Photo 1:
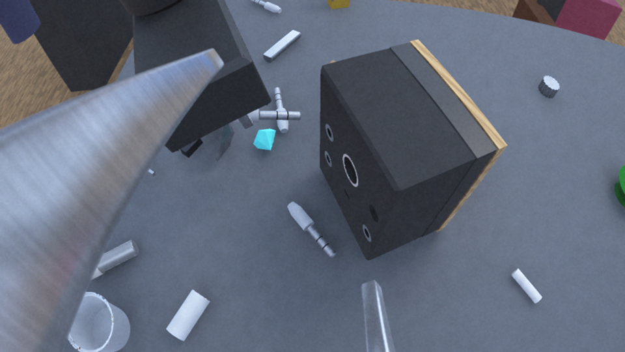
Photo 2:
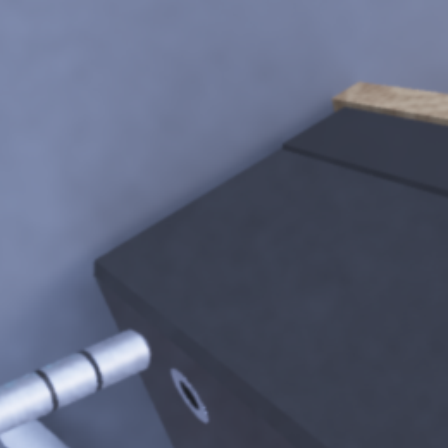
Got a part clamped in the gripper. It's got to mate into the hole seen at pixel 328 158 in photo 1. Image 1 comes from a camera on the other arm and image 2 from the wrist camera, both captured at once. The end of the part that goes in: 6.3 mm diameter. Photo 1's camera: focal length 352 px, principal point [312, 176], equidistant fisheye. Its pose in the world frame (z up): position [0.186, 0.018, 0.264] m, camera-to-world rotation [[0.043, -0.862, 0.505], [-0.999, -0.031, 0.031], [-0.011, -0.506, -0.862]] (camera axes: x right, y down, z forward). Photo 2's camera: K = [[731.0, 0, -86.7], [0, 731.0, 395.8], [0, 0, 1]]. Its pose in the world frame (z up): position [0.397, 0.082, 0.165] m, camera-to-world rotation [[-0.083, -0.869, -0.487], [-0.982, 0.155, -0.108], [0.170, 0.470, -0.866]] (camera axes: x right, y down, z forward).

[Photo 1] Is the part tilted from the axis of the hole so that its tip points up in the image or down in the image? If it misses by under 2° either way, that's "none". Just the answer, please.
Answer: Down
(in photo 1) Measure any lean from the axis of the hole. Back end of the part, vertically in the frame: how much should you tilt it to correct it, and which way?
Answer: 19°, down
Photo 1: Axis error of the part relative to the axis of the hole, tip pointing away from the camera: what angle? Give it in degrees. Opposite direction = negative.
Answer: 1
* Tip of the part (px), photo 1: [300, 116]
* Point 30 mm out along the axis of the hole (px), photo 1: [289, 172]
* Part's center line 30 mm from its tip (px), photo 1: [258, 115]
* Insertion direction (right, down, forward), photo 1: [0.92, -0.34, 0.19]
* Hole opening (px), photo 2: [189, 395]
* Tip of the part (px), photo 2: [141, 347]
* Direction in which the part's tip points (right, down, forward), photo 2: [0.90, -0.39, 0.20]
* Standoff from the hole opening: 9.1 mm
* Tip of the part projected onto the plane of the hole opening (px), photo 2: [195, 315]
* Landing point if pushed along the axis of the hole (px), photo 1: [312, 112]
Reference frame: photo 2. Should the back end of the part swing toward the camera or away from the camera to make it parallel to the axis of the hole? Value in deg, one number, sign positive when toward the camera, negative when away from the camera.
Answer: -19
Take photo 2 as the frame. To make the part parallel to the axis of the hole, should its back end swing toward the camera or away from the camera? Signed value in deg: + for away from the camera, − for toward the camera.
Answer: 19
